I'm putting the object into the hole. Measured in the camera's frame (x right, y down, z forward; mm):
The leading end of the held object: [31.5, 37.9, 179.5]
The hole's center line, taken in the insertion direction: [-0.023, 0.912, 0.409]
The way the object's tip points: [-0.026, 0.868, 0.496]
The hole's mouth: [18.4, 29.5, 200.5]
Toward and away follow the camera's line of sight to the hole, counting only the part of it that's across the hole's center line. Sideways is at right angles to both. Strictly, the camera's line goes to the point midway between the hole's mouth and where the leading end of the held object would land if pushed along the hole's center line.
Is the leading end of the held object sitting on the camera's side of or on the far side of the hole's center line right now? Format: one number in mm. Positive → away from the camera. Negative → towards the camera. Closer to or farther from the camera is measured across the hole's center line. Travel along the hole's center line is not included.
-20.0
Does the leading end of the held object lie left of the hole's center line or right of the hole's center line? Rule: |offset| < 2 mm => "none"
right
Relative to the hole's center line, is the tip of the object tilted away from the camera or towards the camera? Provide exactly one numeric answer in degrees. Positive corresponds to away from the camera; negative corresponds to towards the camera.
6
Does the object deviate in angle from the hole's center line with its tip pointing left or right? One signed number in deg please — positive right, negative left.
-1
